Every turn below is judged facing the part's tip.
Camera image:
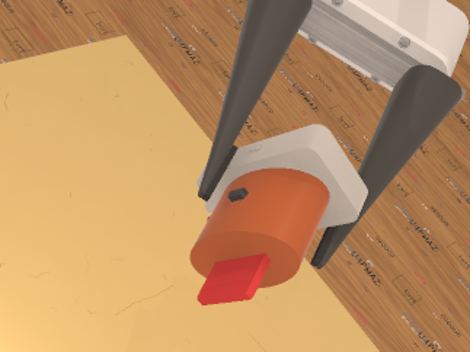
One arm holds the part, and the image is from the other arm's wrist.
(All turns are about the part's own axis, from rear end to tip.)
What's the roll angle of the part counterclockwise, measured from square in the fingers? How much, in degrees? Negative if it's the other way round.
-30
